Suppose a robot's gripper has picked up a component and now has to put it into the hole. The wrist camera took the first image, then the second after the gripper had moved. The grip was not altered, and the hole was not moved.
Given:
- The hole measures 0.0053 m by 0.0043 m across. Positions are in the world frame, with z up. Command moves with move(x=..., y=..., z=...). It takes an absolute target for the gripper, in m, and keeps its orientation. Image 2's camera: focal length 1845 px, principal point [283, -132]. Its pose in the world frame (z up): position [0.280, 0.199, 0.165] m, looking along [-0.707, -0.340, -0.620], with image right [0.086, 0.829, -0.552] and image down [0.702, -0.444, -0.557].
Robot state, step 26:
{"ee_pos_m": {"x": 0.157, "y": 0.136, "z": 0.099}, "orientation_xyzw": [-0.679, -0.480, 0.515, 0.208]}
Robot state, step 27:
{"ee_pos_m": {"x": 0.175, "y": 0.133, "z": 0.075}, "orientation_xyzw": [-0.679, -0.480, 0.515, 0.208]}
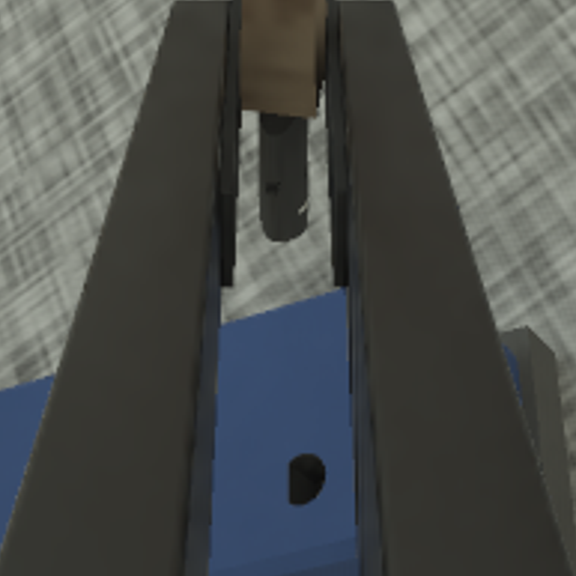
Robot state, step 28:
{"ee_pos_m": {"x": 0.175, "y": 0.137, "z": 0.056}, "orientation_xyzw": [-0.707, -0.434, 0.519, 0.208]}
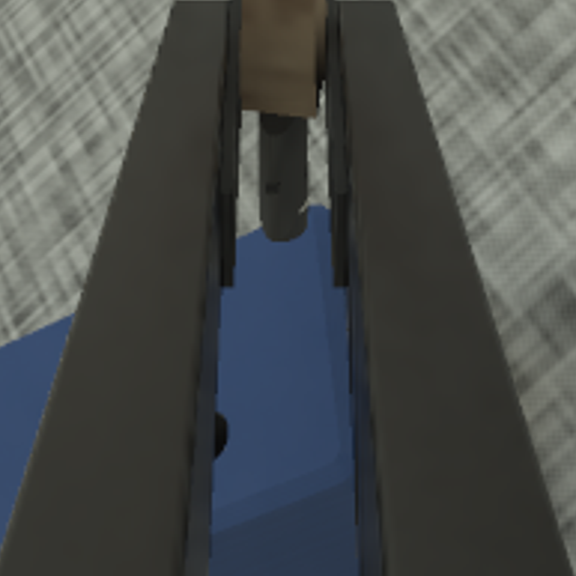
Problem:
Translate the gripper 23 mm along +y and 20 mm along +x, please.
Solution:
move(x=0.195, y=0.160, z=0.056)
